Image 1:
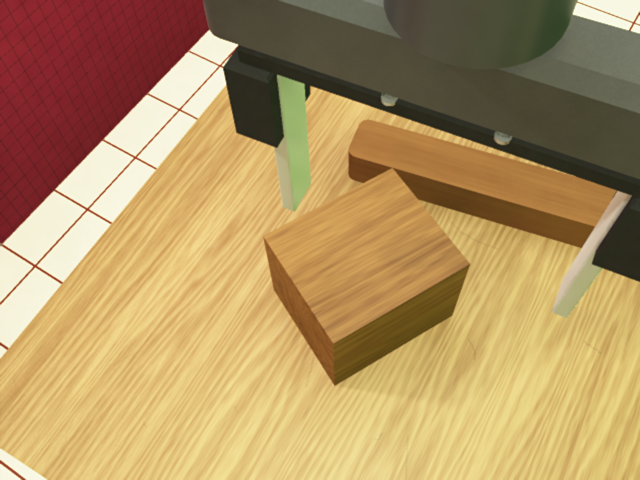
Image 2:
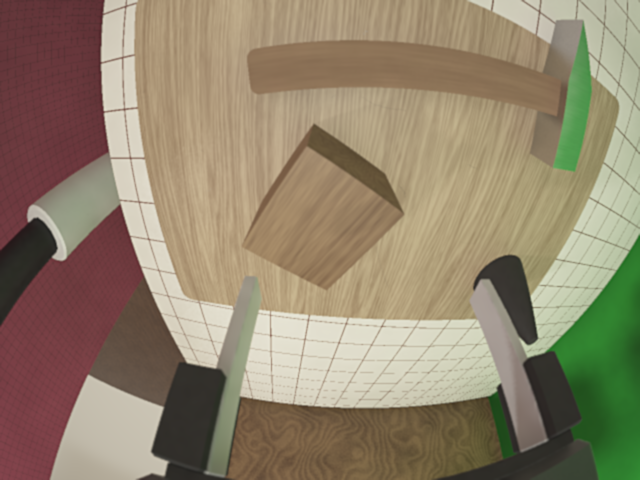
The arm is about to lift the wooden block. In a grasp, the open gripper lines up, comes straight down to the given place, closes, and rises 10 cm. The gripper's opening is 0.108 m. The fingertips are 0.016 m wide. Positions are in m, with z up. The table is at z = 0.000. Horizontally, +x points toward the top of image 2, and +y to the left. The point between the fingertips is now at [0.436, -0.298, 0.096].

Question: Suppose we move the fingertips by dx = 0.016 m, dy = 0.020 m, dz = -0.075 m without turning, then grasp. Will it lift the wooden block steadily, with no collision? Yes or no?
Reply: Yes

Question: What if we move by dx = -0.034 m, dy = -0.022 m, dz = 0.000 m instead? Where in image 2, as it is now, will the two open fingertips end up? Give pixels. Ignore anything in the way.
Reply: [308, 331] and [481, 325]

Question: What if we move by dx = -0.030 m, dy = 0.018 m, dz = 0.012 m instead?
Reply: [233, 339] and [432, 344]
